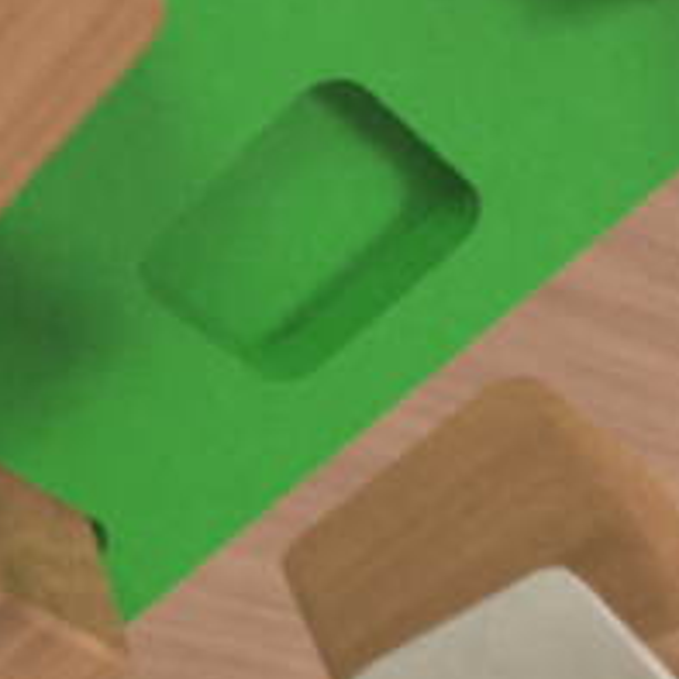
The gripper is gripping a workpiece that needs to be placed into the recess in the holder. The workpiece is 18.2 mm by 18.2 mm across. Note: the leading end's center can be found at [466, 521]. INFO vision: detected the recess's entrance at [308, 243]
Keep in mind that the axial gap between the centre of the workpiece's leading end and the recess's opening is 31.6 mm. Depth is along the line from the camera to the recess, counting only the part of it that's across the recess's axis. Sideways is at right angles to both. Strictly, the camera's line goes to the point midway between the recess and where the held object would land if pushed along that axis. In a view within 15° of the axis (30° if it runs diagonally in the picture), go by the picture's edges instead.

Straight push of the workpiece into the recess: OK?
Yes. It's lined up and straight, so guide it straight in.
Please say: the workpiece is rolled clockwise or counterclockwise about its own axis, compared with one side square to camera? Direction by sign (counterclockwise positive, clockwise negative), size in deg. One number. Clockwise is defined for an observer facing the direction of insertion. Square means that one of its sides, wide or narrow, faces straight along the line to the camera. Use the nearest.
16
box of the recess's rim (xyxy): [118, 57, 501, 396]
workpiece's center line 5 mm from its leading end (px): [497, 576]
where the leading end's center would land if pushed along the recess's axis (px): [312, 245]
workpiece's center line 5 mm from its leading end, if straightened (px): [497, 577]
